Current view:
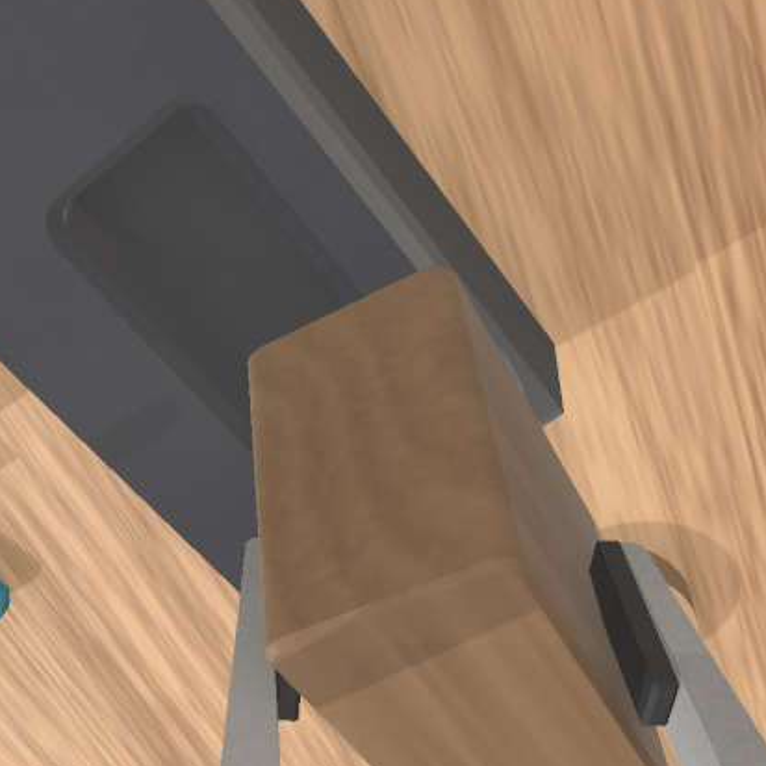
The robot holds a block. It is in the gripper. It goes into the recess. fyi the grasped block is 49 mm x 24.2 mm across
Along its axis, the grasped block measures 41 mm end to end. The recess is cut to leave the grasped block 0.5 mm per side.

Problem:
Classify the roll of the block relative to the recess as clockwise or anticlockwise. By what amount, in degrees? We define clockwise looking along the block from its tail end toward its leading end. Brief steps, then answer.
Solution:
Across its leading end, its midline runs from (345, 483) to (524, 408)
Matched to the recess, that would run from (352, 491) to (518, 400)
So it's rolled about 8° clockwise
Answer: 8° clockwise

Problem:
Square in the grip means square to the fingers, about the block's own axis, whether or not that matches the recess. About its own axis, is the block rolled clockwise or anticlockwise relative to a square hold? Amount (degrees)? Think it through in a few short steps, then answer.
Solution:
Across its leading end, its midline runs from (345, 483) to (524, 408)
Square in the fingers, that would run from (335, 448) to (529, 446)
So it's rolled about 32° anticlockwise
Answer: 32° anticlockwise

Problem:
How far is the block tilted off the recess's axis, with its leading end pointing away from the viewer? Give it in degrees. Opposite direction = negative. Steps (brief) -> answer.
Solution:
If it were straight, the block would be seen about 34° from end-on
It's seen about 45° from end-on
Its tail end leans 45 - 34 = 11° away from the viewer, so its leading end points toward the viewer
Answer: -11

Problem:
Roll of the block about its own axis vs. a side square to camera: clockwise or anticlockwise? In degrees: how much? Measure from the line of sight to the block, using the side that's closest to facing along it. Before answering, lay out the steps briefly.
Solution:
Across its leading end, its midline runs from (345, 483) to (524, 408)
Square to the camera, that would run from (336, 466) to (530, 427)
So it's rolled about 16° anticlockwise
Answer: 16° anticlockwise

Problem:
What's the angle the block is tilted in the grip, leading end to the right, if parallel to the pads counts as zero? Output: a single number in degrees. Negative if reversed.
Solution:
-1

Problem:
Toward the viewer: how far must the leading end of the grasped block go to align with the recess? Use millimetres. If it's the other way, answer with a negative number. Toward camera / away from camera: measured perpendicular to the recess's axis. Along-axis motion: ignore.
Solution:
7.0

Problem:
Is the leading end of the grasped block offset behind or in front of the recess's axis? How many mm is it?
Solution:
7.0 mm behind

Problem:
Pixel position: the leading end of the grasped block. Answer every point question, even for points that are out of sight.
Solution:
(432, 447)

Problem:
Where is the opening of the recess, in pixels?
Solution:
(243, 299)

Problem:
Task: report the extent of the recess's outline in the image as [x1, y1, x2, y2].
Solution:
[51, 97, 422, 466]

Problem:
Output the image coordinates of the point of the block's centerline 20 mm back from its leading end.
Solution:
(457, 577)

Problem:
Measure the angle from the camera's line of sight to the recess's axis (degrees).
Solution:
26

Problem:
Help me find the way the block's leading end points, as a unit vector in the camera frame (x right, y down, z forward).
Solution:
[0.00, -0.75, 0.66]

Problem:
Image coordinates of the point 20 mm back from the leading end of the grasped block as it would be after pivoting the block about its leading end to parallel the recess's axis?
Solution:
(458, 549)

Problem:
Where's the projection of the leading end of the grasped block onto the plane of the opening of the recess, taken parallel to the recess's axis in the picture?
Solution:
(400, 319)
